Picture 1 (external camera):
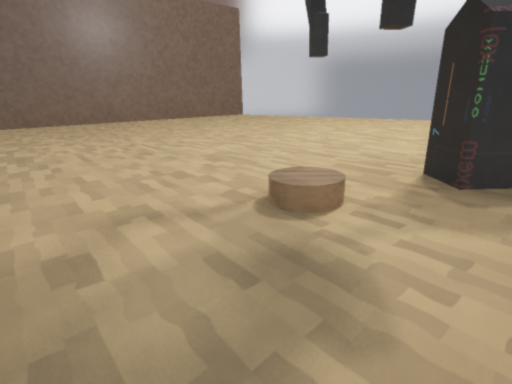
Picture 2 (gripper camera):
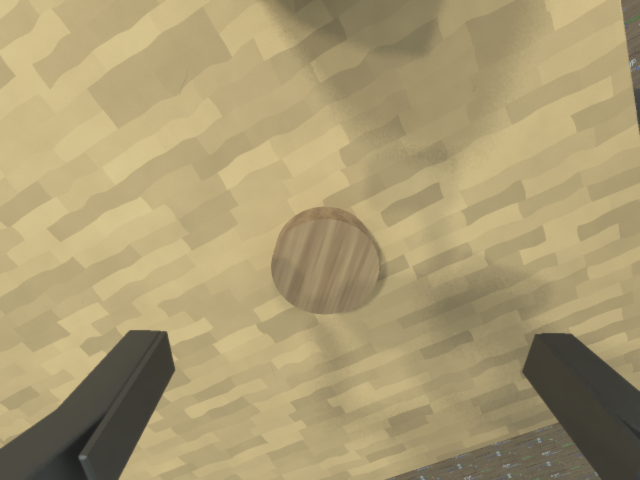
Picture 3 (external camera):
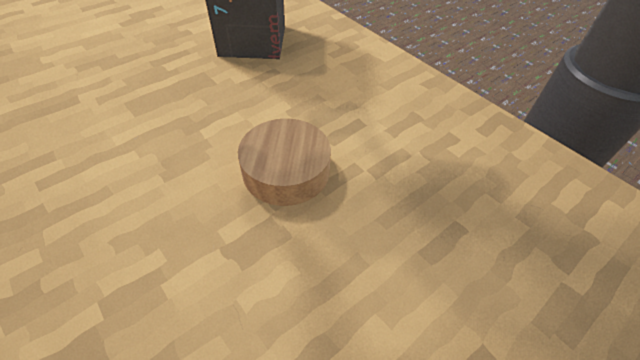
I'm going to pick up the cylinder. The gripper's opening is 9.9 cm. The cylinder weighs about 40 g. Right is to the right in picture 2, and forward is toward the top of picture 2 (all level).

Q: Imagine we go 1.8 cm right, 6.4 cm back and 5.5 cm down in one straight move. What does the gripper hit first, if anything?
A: Nothing
